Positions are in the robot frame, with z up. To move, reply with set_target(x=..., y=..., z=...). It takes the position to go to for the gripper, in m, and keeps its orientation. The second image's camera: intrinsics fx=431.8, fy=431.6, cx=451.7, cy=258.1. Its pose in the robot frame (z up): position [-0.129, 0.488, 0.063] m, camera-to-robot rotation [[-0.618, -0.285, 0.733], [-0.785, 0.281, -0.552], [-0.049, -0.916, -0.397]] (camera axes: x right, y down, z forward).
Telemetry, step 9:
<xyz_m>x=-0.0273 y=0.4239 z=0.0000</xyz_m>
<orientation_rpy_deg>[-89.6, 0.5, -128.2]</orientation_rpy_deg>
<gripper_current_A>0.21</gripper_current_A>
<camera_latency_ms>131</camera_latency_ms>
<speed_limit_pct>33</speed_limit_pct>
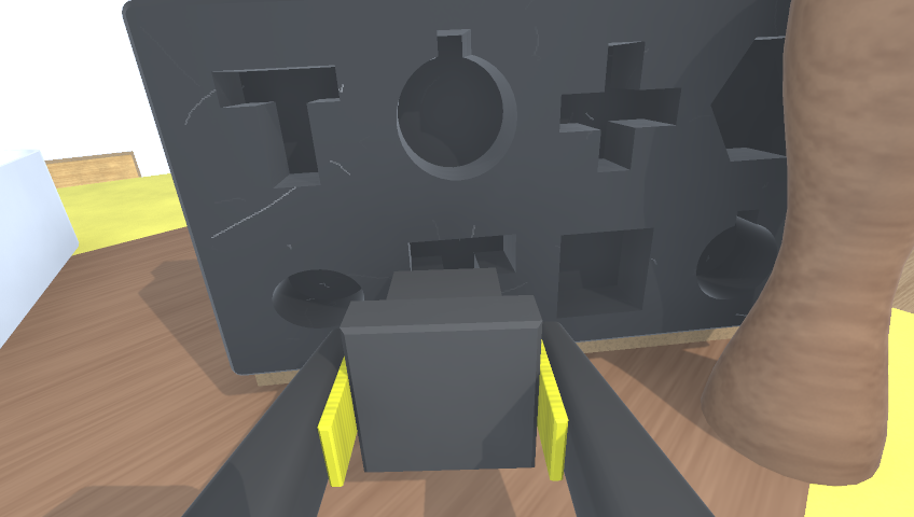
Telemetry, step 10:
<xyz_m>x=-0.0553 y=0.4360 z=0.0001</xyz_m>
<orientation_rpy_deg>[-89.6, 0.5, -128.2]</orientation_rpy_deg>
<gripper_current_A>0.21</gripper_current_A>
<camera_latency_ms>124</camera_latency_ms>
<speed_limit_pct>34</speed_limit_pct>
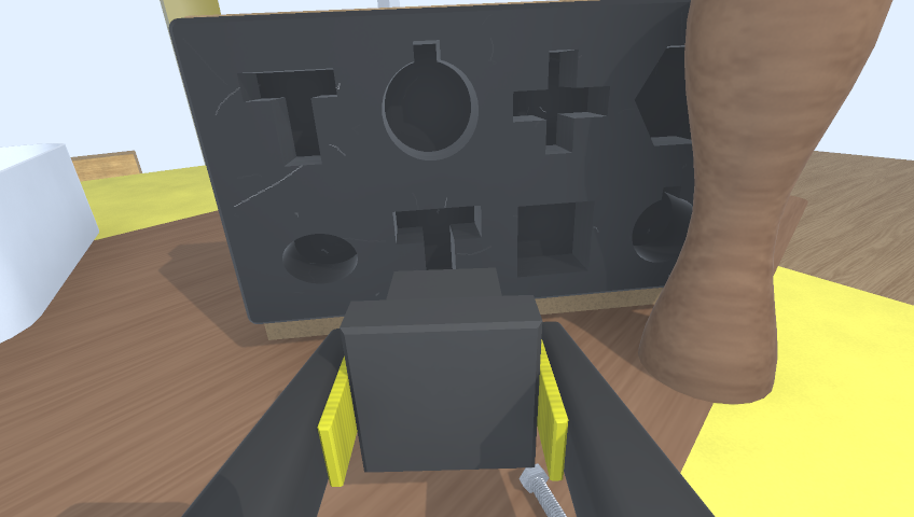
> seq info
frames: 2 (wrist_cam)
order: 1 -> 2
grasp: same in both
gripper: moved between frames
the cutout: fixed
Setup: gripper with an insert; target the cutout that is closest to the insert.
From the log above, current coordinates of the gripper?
x=-0.0553 y=0.4360 z=0.0001
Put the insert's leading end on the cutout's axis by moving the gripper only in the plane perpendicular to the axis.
set_target(x=-0.0556, y=0.4356, z=0.0061)
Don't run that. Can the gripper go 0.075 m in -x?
set_target(x=-0.1303, y=0.4360, z=0.0001)
